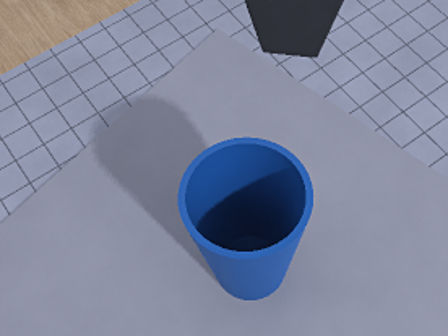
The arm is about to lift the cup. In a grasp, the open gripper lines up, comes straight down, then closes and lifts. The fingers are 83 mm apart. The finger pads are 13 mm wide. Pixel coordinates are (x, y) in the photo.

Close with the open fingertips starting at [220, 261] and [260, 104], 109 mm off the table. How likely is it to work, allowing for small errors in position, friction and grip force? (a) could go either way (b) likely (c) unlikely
c
